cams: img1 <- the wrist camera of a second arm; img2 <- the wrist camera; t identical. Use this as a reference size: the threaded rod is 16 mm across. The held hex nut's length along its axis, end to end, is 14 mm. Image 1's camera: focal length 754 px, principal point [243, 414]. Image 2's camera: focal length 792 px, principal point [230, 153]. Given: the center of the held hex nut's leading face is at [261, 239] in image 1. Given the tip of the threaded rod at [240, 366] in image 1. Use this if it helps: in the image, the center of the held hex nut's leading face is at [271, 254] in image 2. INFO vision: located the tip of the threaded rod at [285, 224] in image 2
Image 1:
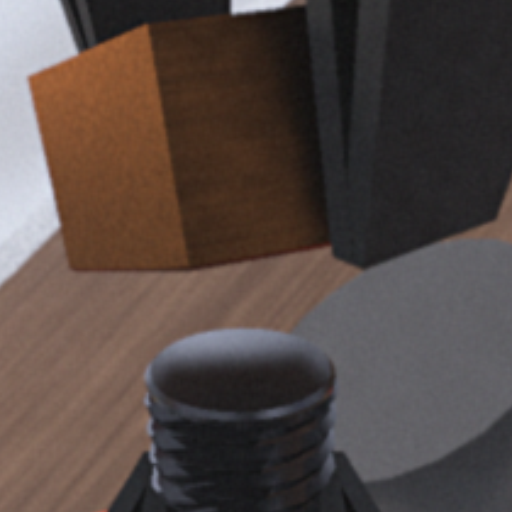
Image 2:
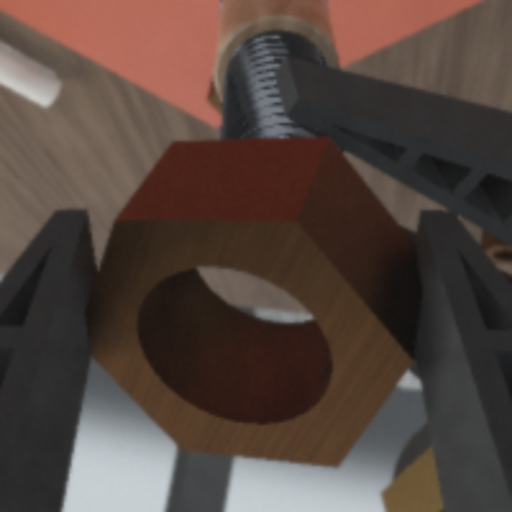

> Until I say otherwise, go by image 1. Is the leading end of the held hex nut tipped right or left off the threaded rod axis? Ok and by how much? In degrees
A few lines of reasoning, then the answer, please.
Leading end at [261, 239]
10 mm back along its center line: [241, 101]
If it were straight, that would be at [260, 101]
The difference has a component of 18.4 px left
At about 13.86 px/mm, that's 18.4 / 13.86 = 1.3 mm
Its back end leans asin(1.3 / 10) = 7° that way, so its leading end points right
So: Right, 7°
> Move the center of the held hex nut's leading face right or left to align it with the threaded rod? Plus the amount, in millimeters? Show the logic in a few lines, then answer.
Leading end at [261, 239], threaded rod at [240, 366]
Gap along the axis ≈ 9.4 mm
Pushed straight on, it lands at [261, 348]
Its miss has a component of 21.5 px right
Scale that way ≈ 12.15 px/mm
Offset = 21.5 / 12.15 = 1.8 mm
So: Left, 1.8 mm
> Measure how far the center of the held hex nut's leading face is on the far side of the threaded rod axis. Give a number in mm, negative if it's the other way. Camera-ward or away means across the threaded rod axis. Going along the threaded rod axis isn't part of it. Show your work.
Image 1: leading end at [261, 239], threaded rod at [240, 366]
Image 2: leading end at [271, 254], threaded rod at [285, 224]
Let g be the gap along the axis, d the offset away from image 1's camera, and s the offset to the right in image 1
s ≈ 1.8 mm
In image 1 it looks 9.8 mm out along the axis: 0.89 g + 0.46 d - 0.01 s = 9.8
In image 2 it looks -1.5 mm across the axis (right is positive): -0.8 d + 0.6 s = -1.5
Solving: g = 9.4 mm, d = 3.2 mm
So: 3.2
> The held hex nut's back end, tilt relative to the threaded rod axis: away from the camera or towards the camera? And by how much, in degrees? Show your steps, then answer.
If it were straight, the held hex nut would be seen about 72° from end-on
It's seen about 85° from end-on
Its back end leans 85 - 72 = 13° away from the camera, so its leading end points towards the camera
So: Away, 13°
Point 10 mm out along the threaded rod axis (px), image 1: [237, 245]
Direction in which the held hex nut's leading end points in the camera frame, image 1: [0.15, 0.94, 0.31]
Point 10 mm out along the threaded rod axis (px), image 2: [288, 283]
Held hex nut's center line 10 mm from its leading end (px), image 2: [243, 321]
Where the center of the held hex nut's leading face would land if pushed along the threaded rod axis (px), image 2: [269, 200]
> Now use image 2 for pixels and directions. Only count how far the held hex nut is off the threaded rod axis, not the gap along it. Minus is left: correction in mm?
1.5 mm
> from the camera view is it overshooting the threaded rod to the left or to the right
to the left
